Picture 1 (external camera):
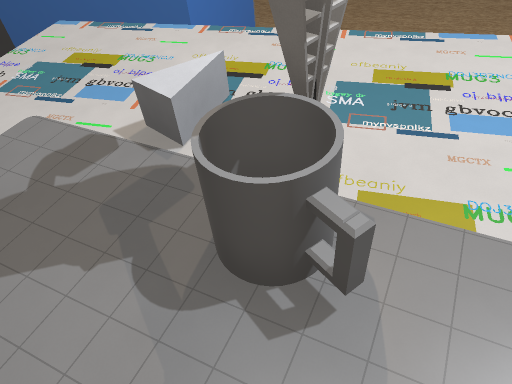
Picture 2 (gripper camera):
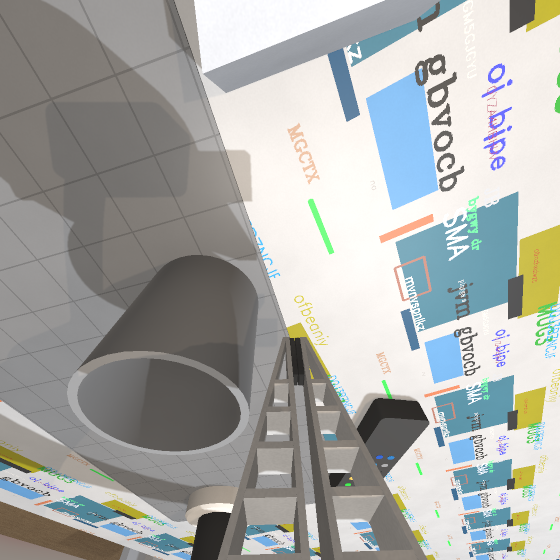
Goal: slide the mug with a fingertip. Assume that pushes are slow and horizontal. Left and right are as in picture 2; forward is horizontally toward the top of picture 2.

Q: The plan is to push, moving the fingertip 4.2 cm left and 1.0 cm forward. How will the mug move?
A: It slides, and turns counterclockwise by about 30° (seen from above).

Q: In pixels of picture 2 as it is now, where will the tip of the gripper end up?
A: [200, 327]

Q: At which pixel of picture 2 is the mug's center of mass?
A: [191, 344]

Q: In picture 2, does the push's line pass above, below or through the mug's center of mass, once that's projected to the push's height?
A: Above it

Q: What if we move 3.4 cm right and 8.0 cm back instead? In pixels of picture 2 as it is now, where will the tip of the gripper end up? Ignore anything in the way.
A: [345, 433]

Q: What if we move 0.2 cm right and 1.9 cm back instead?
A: [298, 369]
